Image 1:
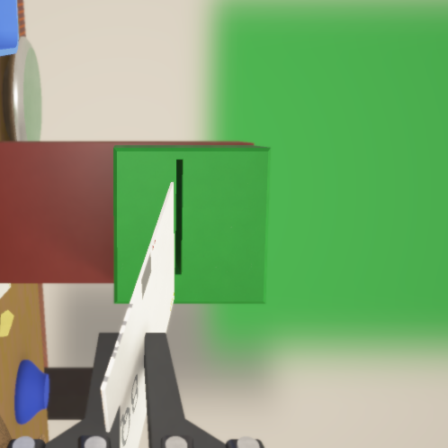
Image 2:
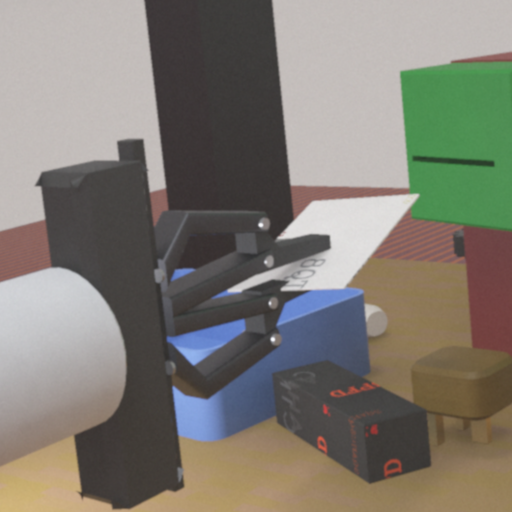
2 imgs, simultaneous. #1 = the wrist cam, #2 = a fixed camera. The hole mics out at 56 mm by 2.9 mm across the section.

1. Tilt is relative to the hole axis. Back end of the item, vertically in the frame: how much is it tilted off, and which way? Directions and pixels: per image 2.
19.1°, down
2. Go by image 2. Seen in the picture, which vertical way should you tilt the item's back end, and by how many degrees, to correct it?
Up, 19.1°
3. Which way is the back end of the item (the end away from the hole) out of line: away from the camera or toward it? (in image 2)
Toward it
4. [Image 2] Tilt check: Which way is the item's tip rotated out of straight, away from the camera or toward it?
The tip is rotated 22.1° away from the camera.
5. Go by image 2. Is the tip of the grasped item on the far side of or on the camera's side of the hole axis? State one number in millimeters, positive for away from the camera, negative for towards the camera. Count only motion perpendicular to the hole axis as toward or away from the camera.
2
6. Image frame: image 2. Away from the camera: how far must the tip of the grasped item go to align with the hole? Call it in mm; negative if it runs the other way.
-2
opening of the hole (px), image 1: (178, 217)
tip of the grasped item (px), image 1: (172, 244)
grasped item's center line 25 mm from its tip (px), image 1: (160, 289)
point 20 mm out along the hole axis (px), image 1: (183, 225)
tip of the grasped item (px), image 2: (365, 198)
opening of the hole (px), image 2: (451, 161)
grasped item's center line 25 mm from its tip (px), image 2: (343, 222)
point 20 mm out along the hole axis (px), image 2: (420, 168)
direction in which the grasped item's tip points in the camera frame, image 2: [0.42, -0.43, 0.80]
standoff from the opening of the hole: 56 mm
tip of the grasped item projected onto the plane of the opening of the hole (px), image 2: (452, 178)
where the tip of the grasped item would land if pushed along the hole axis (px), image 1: (161, 218)
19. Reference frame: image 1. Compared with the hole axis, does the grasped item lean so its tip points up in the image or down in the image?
up
